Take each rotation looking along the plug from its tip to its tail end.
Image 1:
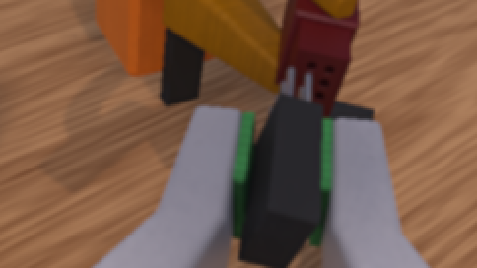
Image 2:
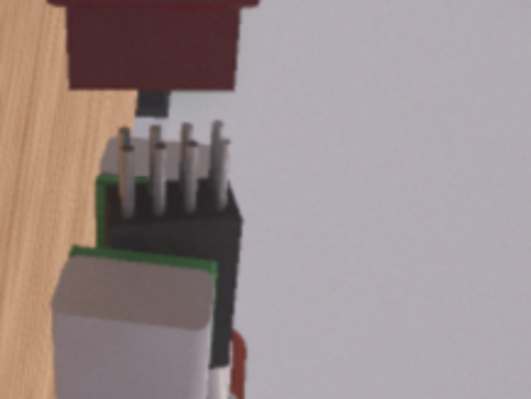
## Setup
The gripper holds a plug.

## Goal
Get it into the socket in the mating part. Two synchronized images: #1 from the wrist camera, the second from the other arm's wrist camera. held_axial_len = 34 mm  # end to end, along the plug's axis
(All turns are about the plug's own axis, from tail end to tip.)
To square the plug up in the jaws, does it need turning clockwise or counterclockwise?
Clockwise
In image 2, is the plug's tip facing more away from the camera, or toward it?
Toward
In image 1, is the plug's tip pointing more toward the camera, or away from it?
Away
